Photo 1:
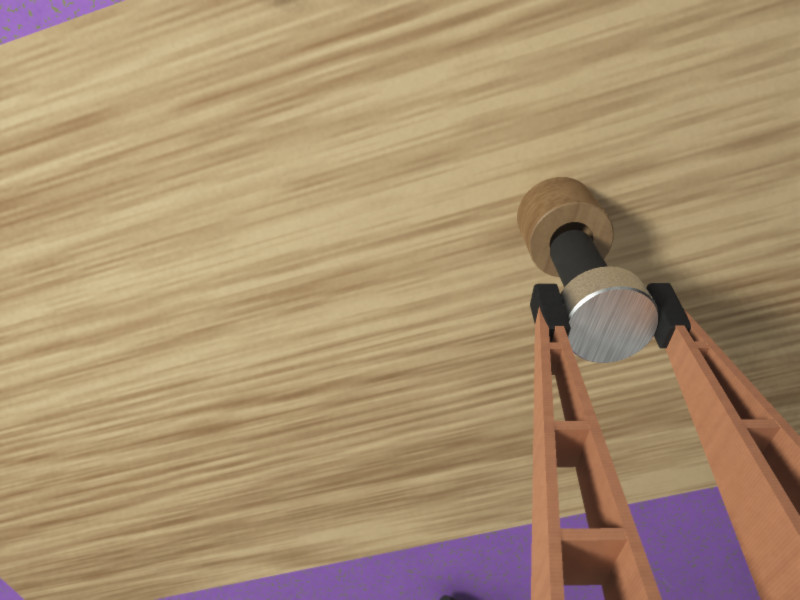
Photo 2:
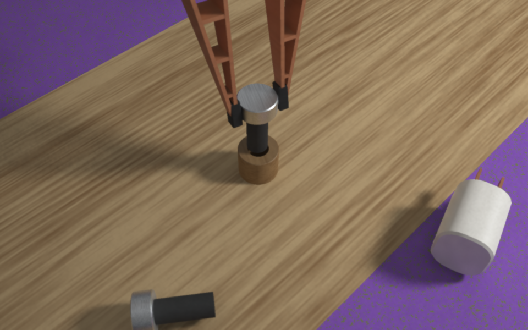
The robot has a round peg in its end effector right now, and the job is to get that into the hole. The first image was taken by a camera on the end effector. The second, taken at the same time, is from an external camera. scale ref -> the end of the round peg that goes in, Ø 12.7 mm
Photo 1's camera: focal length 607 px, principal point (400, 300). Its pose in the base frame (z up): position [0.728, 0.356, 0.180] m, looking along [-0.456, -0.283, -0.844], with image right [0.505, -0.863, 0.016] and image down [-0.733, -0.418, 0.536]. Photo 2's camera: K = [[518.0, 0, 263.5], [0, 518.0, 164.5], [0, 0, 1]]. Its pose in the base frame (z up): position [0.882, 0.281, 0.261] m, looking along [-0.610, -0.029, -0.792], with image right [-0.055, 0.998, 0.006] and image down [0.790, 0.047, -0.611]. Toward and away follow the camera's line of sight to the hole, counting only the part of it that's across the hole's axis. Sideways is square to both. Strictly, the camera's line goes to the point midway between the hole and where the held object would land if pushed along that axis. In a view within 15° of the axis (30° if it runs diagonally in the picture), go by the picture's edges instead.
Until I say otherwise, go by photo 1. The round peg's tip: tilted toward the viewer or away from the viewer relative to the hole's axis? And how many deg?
0 degrees

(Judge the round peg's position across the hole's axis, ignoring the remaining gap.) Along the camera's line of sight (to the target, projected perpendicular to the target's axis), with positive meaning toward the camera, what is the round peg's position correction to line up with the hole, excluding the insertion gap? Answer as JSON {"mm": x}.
{"mm": 1}

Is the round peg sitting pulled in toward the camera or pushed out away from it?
Pushed out away from the camera, 1 mm.

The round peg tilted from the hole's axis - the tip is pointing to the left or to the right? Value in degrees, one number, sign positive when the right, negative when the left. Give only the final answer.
1
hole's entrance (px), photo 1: (571, 241)
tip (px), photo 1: (571, 249)
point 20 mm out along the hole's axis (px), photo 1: (590, 275)
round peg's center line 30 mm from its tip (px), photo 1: (600, 305)
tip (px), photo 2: (257, 144)
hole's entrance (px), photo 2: (258, 148)
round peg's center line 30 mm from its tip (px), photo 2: (257, 109)
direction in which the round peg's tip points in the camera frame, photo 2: [-0.01, 0.62, 0.79]
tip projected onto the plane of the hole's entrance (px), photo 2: (257, 146)
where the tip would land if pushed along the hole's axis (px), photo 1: (569, 246)
